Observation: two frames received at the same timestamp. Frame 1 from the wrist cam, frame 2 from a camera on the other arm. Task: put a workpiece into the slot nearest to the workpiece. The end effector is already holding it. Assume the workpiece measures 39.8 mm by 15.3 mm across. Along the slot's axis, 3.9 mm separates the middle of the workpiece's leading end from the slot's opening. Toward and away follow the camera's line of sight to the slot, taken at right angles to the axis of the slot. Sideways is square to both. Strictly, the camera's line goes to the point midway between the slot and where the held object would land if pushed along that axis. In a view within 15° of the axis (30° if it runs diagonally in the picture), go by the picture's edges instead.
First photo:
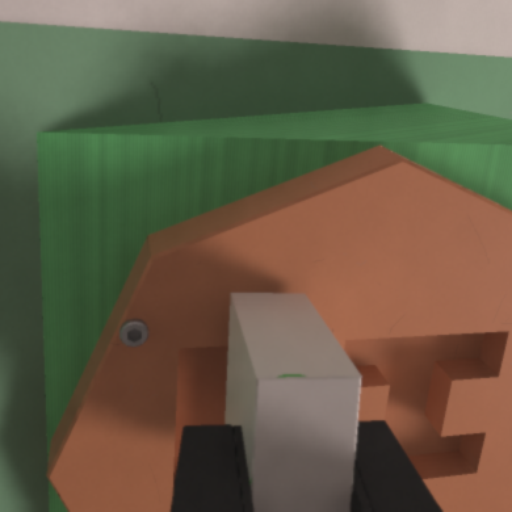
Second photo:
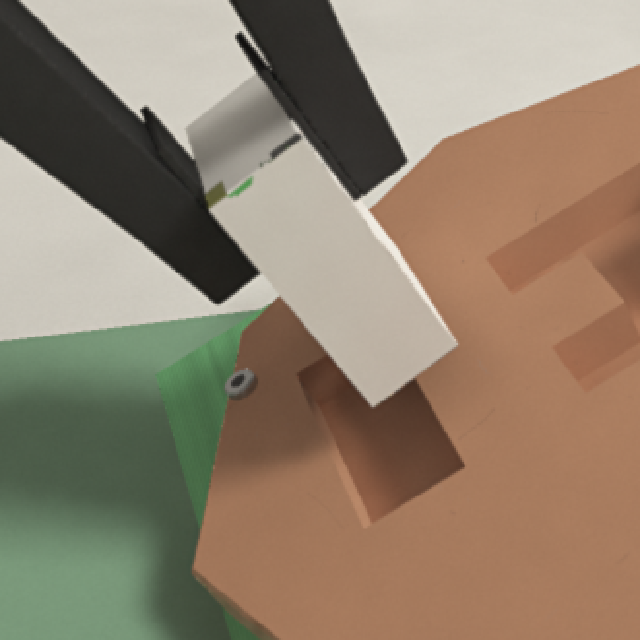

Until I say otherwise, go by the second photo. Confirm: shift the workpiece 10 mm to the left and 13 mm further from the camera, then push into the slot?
No. That move goes the wrong way. Swing the workpiece's back end 5 degrees to the right and 9 degrees nearer to the camera, pivoting on its leading end. Move the workpiece 10 mm to the left and 13 mm nearer to the camera. Then push it straight in.
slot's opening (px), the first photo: [213, 429]
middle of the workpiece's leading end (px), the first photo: [262, 384]
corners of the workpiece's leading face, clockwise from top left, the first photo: [230, 292], [304, 292], [293, 470], [222, 473]
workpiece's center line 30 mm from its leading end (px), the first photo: [290, 471]
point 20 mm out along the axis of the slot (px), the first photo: [230, 500]
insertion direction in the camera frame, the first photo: [-0.22, -0.31, 0.92]
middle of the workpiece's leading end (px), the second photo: [387, 324]
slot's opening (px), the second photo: [373, 416]
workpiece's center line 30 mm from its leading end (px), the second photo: [272, 176]
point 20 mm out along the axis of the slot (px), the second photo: [310, 324]
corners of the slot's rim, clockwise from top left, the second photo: [295, 373], [382, 320], [465, 466], [363, 528]
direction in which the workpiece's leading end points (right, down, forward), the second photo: [0.54, 0.66, 0.52]
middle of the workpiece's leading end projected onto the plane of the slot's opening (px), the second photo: [398, 341]
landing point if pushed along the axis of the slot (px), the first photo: [258, 373]

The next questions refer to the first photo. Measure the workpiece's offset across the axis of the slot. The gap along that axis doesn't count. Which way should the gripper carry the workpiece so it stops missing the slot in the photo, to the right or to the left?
It should carry it to the left.

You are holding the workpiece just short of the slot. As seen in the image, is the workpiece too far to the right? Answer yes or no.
Yes
